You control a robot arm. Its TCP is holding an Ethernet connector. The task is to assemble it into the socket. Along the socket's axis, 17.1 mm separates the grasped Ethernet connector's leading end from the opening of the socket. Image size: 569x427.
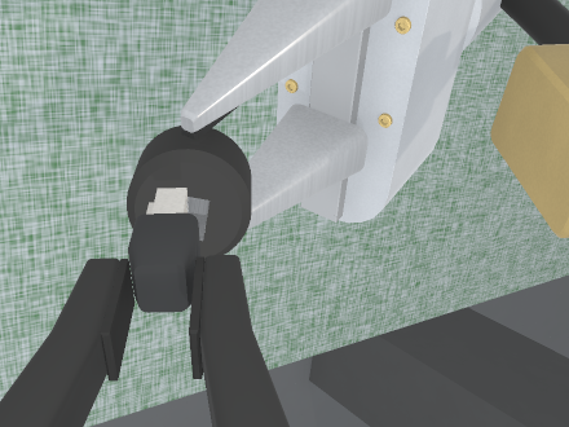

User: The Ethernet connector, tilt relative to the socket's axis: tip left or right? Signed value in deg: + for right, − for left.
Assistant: -1
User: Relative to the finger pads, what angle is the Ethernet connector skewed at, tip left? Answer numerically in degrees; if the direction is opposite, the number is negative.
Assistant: 0
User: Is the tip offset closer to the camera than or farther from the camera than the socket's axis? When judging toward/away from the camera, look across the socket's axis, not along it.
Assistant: closer
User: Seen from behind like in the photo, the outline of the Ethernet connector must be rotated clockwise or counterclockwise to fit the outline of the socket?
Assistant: clockwise
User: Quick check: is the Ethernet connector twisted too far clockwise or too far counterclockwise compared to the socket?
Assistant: counterclockwise
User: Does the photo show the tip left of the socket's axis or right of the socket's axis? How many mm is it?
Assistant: 4.8 mm left
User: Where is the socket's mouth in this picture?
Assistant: [193, 219]
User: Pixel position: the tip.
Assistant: [174, 211]
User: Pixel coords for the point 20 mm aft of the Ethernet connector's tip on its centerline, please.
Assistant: [167, 255]
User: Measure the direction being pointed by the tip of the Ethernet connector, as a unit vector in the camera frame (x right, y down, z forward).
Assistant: [0.01, -0.57, 0.82]
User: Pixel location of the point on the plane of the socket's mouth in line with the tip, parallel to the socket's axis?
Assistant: [181, 180]
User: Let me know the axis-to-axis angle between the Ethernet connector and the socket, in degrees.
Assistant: 1
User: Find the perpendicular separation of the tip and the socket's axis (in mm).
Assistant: 11.0
